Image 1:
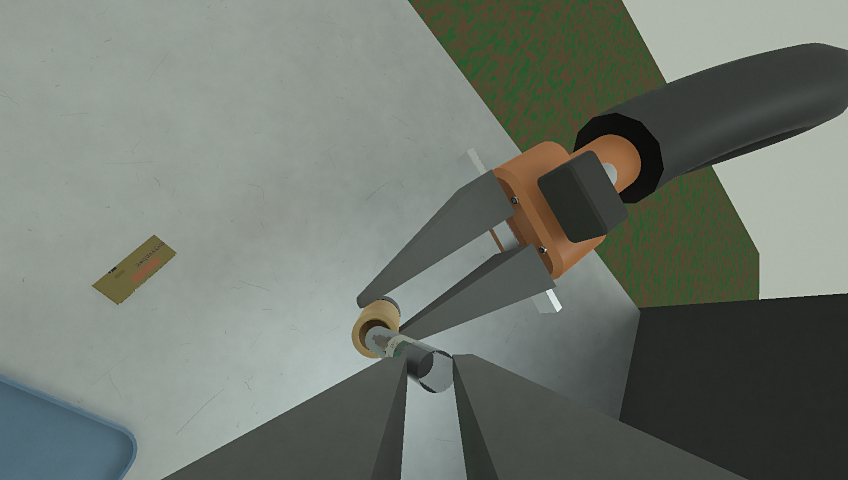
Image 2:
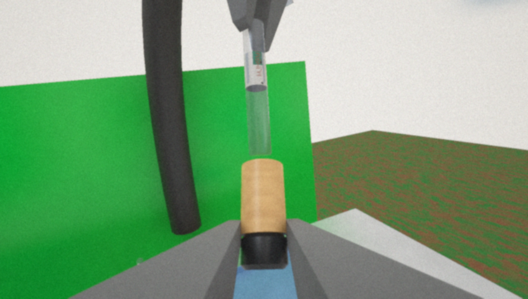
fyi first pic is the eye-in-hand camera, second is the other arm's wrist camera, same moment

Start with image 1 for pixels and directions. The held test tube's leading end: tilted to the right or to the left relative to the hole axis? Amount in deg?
15 degrees left
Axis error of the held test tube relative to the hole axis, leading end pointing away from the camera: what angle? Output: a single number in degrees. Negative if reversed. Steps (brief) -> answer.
Leading end at (377, 339)
50 mm back along its center line: (414, 359)
If it were straight, that would be at (364, 384)
The difference has a component of 35.4 px nearer to the camera
At about 3.23 px/mm, that's 35.4 / 3.23 = 11.0 mm
Its tail end leans asin(11.0 / 50) = 13° that way, so its leading end points further from the camera
So: +13
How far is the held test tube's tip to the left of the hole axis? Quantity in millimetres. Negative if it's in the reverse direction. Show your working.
Leading end at (377, 339), hole at (374, 335)
Gap along the axis ≈ 5.6 mm
Pushed straight in, it lands at (378, 335)
Its miss has a component of 3.7 px to the right
Scale that way ≈ 2.28 px/mm
Offset = 3.7 / 2.28 = 1.6 mm
So: -1.6
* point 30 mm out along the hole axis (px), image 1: (367, 357)
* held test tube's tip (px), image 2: (260, 155)
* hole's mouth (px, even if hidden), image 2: (262, 166)
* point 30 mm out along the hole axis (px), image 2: (261, 115)
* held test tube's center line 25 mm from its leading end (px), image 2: (257, 106)
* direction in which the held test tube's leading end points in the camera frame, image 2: [0.06, 0.99, -0.11]
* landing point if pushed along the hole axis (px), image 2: (260, 165)
